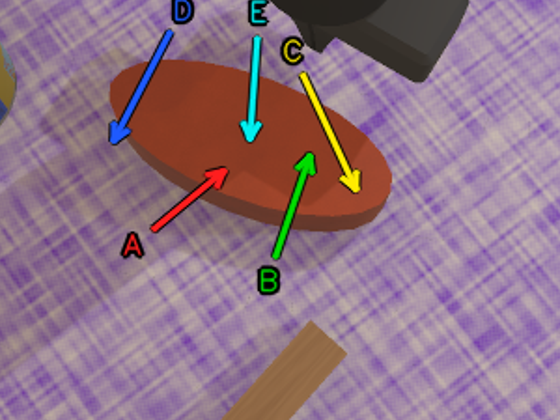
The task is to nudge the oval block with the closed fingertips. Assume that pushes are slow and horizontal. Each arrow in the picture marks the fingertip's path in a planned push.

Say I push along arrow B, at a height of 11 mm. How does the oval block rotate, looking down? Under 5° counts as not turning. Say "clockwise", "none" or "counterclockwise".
counterclockwise
